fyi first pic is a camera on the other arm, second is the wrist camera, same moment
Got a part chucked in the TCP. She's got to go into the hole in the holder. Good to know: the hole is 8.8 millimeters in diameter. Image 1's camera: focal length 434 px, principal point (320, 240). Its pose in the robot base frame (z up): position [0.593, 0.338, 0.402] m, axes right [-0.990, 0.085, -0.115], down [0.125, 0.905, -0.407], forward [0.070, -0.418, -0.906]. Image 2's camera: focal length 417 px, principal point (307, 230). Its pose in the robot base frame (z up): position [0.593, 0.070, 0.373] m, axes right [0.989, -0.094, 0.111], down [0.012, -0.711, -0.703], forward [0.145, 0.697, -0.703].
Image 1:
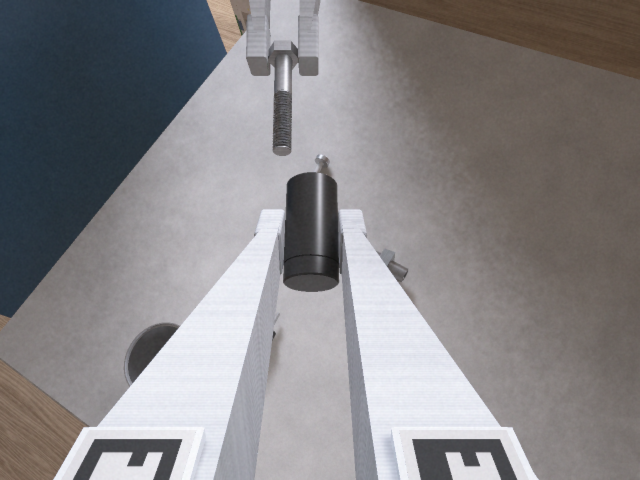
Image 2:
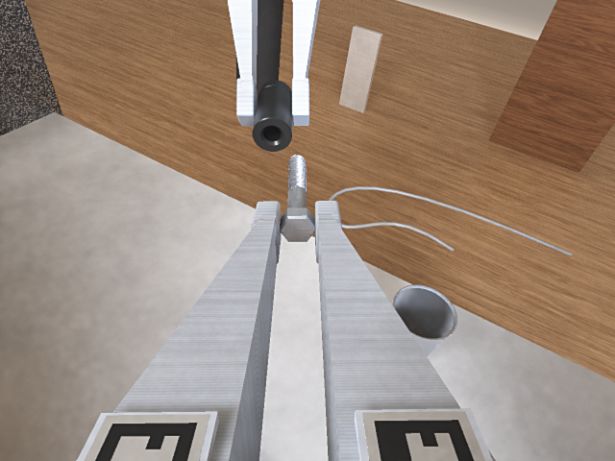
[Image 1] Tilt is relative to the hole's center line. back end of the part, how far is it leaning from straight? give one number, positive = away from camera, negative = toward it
-7°
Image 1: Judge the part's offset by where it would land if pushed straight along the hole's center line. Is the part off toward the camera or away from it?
away
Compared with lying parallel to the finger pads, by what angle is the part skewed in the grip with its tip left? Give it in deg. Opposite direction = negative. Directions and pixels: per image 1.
-1
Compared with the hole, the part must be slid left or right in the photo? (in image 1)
Right
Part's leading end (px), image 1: (282, 151)
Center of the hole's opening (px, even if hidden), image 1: (311, 185)
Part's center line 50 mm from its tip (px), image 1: (283, 52)
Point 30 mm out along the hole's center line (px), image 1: (312, 123)
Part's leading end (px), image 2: (297, 161)
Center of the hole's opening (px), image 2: (272, 135)
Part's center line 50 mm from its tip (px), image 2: (297, 228)
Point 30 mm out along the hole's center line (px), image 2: (268, 173)
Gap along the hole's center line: 18.0 mm
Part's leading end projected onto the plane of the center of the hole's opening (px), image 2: (297, 140)
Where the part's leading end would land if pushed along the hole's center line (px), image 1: (280, 189)
